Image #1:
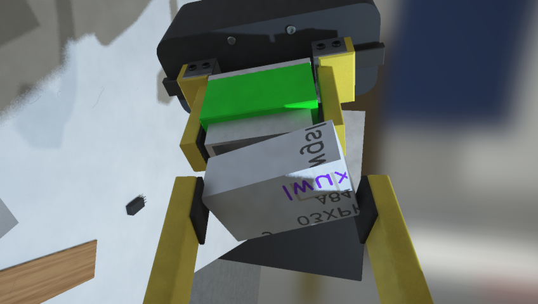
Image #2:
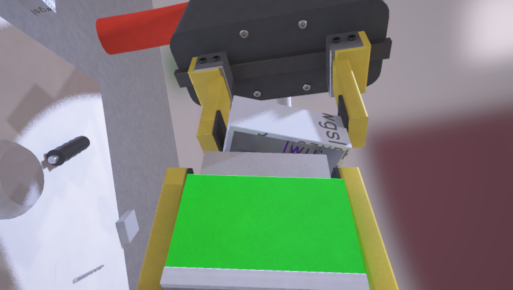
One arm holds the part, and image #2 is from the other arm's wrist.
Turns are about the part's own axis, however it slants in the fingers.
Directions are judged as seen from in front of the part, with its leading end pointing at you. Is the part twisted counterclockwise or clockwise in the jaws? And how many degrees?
Clockwise, 23°

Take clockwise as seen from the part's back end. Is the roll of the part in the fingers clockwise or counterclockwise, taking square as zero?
Counterclockwise

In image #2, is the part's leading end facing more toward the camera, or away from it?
Toward

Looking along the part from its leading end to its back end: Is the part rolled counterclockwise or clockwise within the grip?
Clockwise

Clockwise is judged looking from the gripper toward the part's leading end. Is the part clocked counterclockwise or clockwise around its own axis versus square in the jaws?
Counterclockwise
